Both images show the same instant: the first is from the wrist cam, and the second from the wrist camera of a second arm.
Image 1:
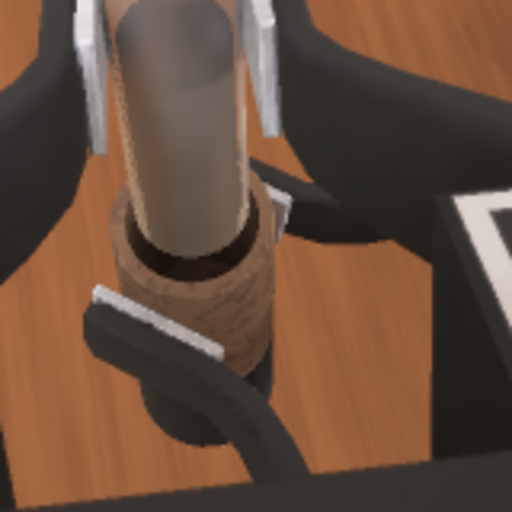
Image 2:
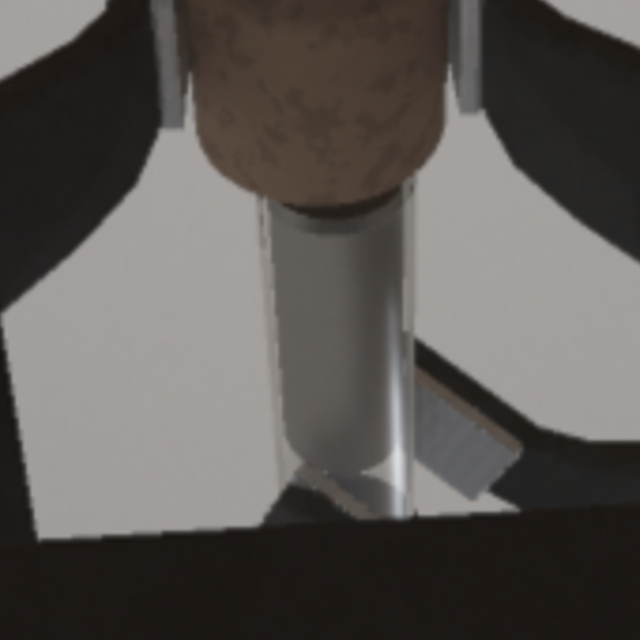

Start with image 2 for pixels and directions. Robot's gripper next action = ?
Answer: It's lined up and straight, so slide it straight in.
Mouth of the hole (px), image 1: [192, 218]
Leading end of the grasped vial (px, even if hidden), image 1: [192, 208]
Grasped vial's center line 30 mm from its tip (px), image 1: [176, 59]
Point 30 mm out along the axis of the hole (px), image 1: [179, 76]
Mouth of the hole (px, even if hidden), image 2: [320, 116]
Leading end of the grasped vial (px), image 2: [334, 164]
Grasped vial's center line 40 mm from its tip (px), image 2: [344, 457]
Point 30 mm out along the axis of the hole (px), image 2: [329, 356]
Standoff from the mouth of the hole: 4.8 mm
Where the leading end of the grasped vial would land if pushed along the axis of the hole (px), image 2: [333, 121]
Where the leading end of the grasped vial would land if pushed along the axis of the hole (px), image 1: [193, 227]
